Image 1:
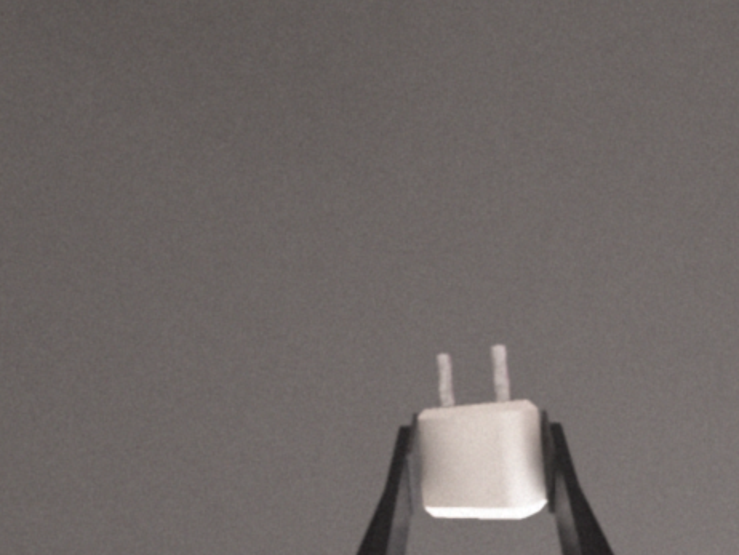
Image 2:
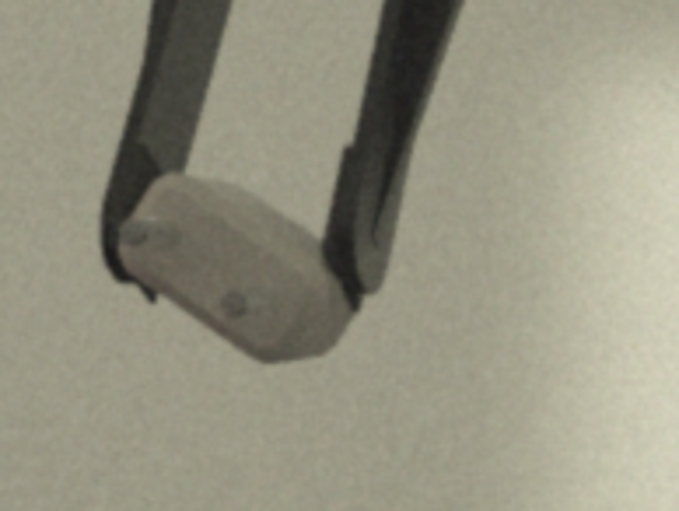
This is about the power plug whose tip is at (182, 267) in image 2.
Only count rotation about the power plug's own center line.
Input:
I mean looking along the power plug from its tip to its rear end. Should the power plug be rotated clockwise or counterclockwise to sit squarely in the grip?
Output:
Counterclockwise
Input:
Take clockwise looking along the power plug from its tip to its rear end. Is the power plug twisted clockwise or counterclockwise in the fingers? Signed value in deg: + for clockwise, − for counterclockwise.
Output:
+31
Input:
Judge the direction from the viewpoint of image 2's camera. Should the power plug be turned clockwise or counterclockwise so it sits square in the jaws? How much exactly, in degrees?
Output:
Counterclockwise, 31 degrees
